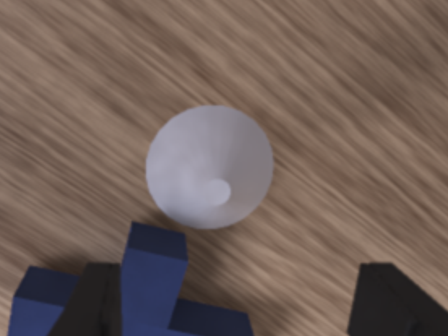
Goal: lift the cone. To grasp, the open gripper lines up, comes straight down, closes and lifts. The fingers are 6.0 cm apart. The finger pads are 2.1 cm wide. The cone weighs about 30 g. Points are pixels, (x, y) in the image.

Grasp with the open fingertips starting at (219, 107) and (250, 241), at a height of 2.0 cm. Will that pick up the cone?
No
